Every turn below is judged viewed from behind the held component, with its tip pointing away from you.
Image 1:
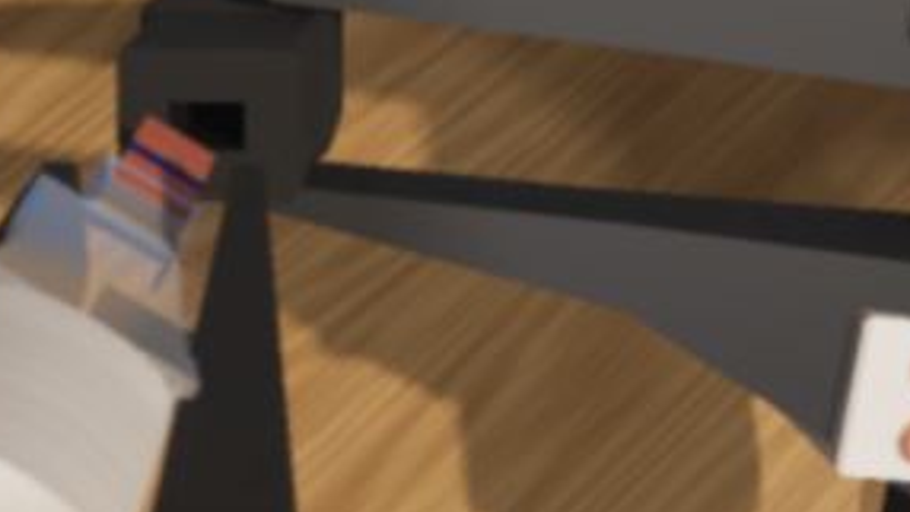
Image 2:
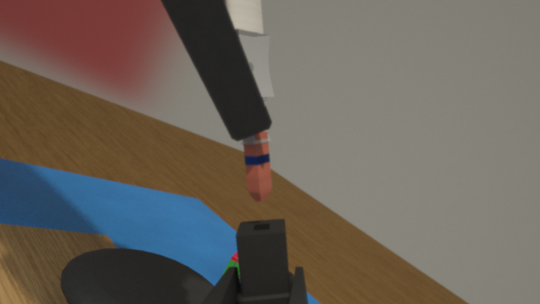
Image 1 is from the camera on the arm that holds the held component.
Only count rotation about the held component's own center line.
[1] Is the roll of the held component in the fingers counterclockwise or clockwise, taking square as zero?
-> Clockwise
